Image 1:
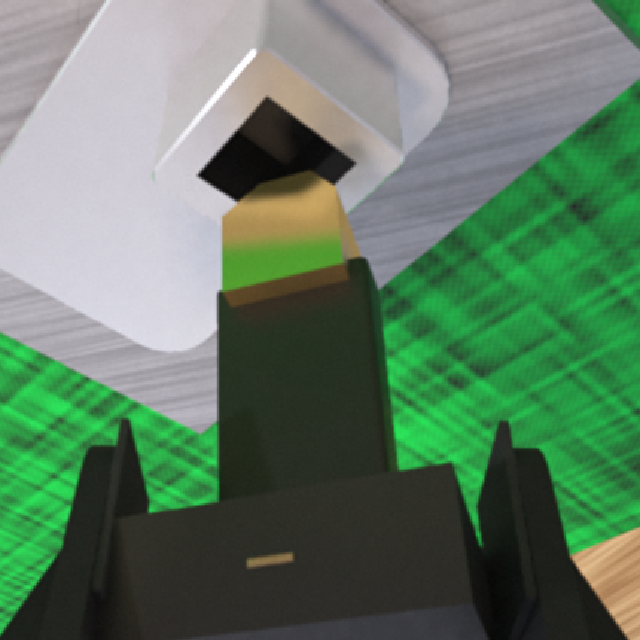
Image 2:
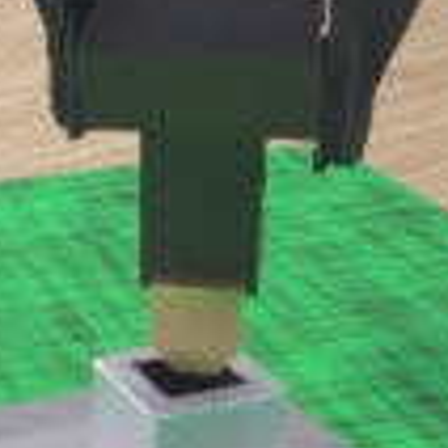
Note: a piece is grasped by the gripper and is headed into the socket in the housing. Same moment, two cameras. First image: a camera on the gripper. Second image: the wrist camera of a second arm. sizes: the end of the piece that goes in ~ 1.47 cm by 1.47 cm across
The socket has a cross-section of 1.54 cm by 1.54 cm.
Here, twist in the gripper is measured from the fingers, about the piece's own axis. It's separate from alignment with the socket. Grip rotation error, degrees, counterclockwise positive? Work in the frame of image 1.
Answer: +16.0°
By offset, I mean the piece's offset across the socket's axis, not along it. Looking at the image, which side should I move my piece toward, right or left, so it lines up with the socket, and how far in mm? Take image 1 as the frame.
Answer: Left, 2.4 mm
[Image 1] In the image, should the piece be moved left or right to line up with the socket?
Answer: Left
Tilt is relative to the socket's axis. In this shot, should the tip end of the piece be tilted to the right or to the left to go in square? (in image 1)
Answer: It should be tilted to the right.
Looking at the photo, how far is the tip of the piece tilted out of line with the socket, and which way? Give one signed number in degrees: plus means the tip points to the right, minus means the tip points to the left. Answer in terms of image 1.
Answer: -4.0°
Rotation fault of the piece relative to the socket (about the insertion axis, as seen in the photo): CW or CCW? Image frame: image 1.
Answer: CW
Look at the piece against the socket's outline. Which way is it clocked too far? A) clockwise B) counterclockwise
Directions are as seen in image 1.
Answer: A
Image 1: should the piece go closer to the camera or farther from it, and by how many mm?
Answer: closer to the camera, 1.5 mm
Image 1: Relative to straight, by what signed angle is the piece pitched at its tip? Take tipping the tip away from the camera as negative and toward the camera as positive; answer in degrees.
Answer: +9.5°
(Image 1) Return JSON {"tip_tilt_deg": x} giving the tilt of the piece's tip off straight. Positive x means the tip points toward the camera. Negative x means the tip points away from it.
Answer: {"tip_tilt_deg": 9.5}
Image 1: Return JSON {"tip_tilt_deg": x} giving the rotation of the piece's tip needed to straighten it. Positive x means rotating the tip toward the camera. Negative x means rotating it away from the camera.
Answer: {"tip_tilt_deg": -9.5}
